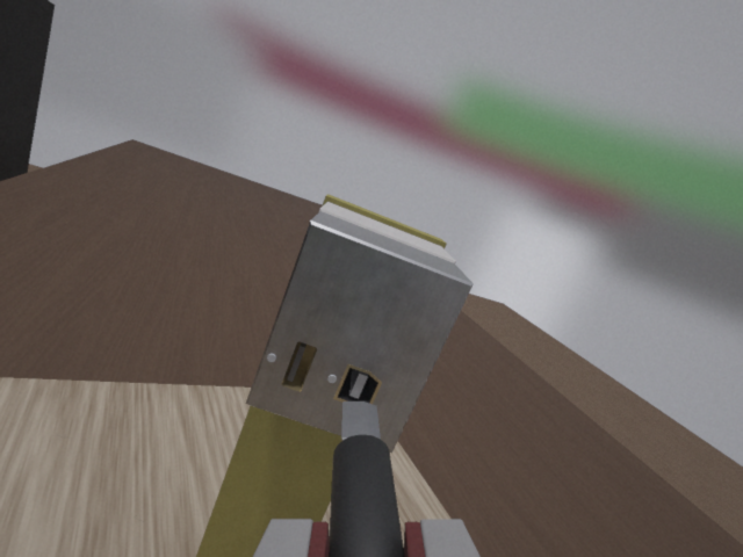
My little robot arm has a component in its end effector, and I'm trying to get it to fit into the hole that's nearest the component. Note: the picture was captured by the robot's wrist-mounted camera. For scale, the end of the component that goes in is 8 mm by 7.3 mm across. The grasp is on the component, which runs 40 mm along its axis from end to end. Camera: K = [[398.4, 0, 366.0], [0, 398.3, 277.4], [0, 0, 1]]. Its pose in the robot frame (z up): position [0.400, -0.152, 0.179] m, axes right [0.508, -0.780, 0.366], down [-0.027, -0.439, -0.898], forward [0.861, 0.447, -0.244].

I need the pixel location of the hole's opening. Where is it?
[358, 387]

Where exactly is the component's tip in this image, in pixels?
[359, 416]

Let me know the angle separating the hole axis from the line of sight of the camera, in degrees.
31°

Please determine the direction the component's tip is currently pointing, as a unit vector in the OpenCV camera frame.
[-0.05, -0.28, 0.96]

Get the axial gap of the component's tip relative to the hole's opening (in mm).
10 mm

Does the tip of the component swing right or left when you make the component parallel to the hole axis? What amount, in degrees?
right, 3°

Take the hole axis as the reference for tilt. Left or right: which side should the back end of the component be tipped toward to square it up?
Left

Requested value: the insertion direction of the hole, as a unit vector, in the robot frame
[0.84, 0.54, 0.00]

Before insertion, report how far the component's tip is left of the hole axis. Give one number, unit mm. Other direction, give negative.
0

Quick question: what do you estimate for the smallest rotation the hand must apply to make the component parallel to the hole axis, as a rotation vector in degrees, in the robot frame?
[0, 0, -3]

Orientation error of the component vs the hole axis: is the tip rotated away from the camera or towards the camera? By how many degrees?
towards, 1°

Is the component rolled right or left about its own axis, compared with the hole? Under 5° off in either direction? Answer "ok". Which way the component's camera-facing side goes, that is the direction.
left

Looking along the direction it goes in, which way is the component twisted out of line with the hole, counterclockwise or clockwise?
It's twisted 21° counterclockwise out of line.

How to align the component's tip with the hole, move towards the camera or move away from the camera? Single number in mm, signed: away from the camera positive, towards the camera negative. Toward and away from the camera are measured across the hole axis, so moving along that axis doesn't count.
-1

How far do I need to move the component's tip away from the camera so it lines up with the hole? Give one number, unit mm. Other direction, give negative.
-1
